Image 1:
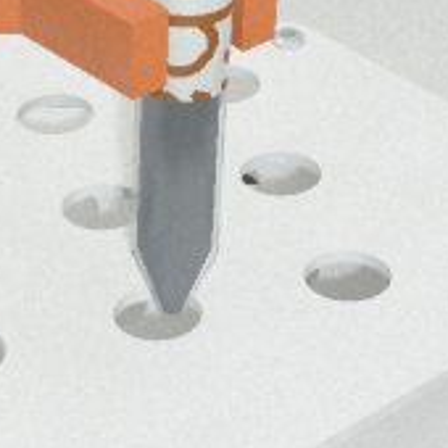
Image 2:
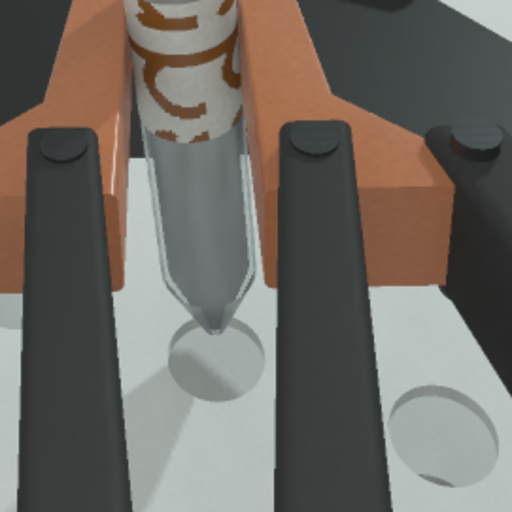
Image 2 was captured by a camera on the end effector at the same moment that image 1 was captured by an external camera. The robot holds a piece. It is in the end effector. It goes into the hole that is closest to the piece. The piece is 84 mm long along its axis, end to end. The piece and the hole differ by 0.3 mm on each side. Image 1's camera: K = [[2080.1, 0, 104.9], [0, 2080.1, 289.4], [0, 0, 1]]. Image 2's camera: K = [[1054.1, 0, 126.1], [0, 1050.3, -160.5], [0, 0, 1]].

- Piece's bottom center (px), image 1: (171, 313)
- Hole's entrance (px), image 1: (157, 313)
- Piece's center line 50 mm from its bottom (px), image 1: (183, 23)
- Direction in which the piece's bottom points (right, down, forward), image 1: [-0.02, 0.82, 0.57]
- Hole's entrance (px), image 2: (215, 356)
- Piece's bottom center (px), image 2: (215, 325)
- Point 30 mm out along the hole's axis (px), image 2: (211, 204)
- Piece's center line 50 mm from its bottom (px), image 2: (185, 51)
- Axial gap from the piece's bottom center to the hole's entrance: 2.0 mm
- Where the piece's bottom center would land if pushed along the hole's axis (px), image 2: (215, 334)
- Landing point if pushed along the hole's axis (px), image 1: (171, 323)

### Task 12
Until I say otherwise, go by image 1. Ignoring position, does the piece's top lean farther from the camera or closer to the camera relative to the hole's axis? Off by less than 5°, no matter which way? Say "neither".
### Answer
neither

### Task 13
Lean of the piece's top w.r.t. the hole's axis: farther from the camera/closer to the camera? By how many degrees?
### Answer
Farther, 1°

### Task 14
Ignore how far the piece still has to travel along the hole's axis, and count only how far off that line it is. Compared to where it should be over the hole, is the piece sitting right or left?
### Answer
right

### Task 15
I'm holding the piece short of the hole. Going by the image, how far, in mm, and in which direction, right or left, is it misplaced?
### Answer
2.1 mm, right

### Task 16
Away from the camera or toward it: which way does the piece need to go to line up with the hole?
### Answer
away

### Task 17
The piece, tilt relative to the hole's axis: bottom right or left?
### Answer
Left

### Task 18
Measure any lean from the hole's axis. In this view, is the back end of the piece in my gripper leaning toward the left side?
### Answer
No
